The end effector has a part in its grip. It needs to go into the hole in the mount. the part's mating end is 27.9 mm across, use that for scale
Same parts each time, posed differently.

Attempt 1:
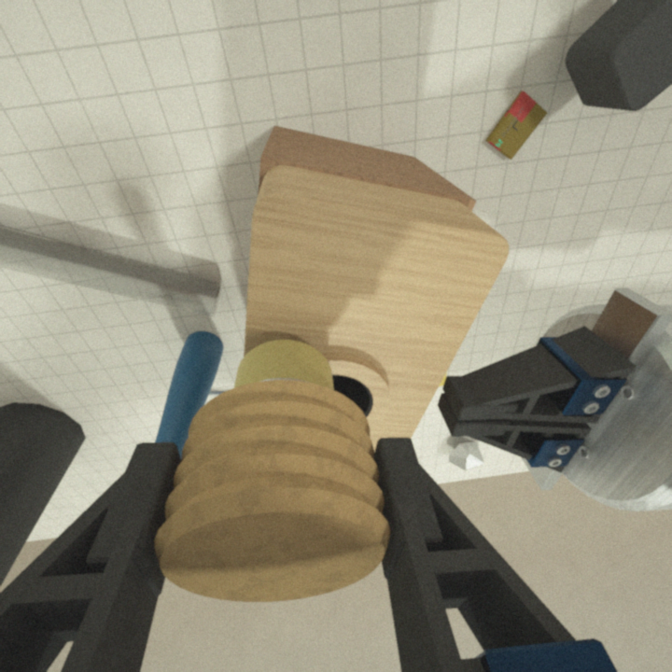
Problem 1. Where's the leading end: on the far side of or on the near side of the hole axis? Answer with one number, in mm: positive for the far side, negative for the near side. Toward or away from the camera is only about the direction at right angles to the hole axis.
-18.9
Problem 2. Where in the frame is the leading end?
(285, 374)
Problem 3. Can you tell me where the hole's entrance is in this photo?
(329, 406)
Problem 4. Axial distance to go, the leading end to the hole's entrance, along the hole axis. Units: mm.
2.9 mm

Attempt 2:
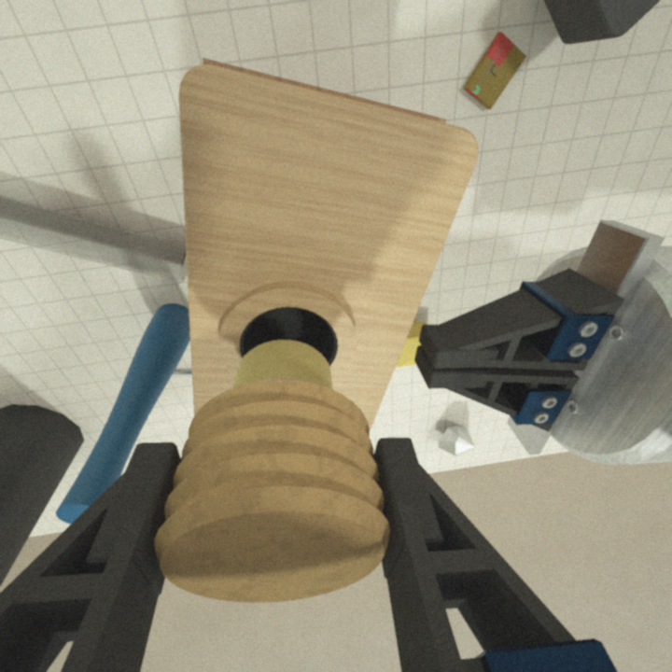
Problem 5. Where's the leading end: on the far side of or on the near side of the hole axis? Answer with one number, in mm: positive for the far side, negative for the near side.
4.5
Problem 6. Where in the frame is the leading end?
(284, 374)
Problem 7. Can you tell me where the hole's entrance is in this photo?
(289, 348)
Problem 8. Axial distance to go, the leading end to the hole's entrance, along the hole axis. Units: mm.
7.0 mm

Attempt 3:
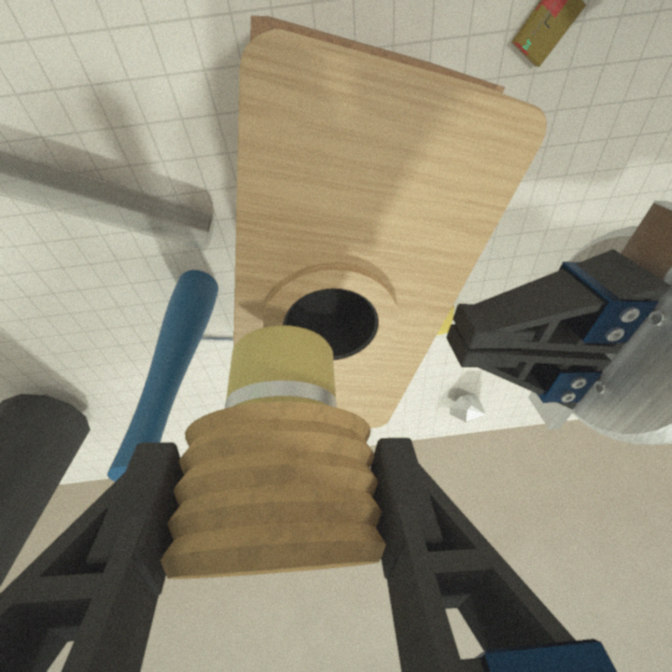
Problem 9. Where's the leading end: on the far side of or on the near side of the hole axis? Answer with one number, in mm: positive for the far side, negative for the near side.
-1.6
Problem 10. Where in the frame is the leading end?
(283, 353)
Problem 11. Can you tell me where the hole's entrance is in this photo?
(331, 327)
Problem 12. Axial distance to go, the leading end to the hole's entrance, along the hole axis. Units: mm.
12.1 mm

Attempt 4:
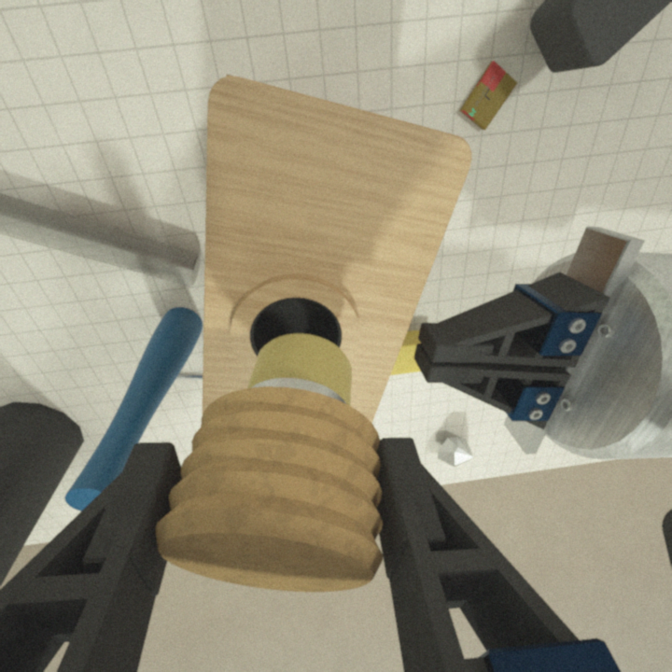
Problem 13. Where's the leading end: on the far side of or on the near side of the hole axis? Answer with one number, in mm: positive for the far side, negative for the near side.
0.2
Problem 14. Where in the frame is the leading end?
(304, 366)
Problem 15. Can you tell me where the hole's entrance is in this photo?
(296, 338)
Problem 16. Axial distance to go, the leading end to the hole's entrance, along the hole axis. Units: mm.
14.7 mm

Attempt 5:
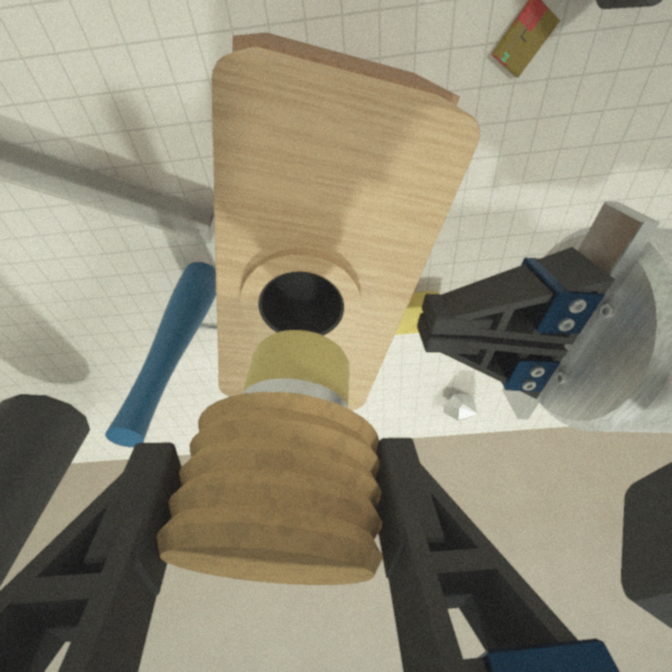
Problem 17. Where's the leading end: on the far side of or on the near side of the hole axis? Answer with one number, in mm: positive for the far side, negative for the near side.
-1.7
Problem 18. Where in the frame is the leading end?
(301, 361)
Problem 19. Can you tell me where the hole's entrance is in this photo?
(301, 308)
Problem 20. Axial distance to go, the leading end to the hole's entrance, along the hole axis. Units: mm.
27.2 mm

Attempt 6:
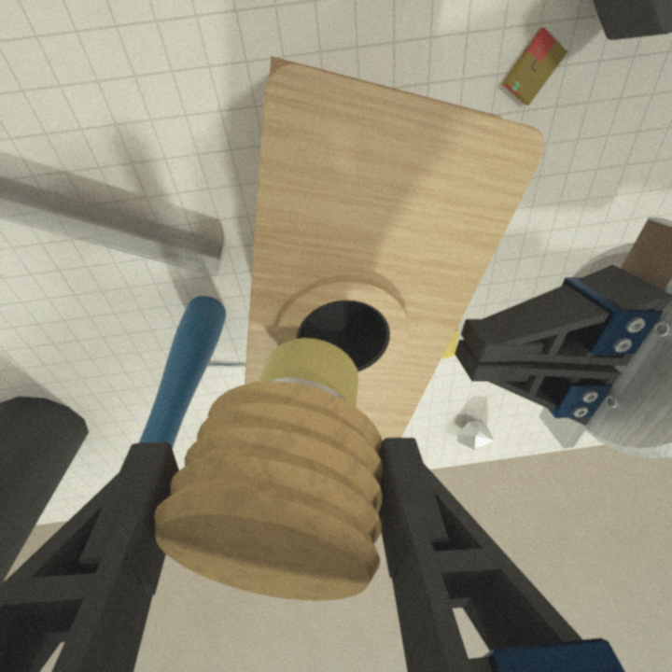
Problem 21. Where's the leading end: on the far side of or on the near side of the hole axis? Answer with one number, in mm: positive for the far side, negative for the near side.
2.6
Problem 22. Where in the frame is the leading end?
(312, 372)
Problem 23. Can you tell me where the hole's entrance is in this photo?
(343, 340)
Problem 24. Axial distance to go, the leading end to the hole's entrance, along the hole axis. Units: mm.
10.4 mm

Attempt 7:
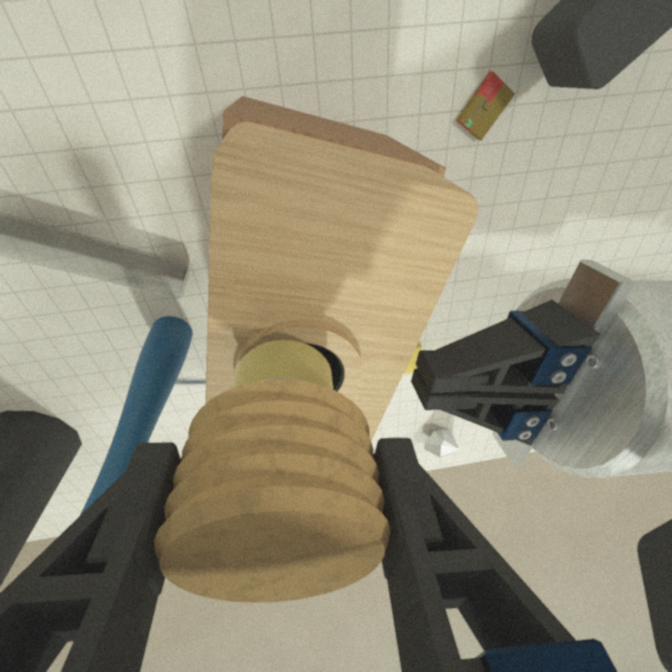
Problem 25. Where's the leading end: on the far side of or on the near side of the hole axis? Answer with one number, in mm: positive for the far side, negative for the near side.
-8.5
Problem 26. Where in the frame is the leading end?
(284, 374)
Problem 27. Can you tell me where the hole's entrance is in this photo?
(300, 378)
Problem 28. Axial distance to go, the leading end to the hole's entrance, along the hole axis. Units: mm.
6.5 mm
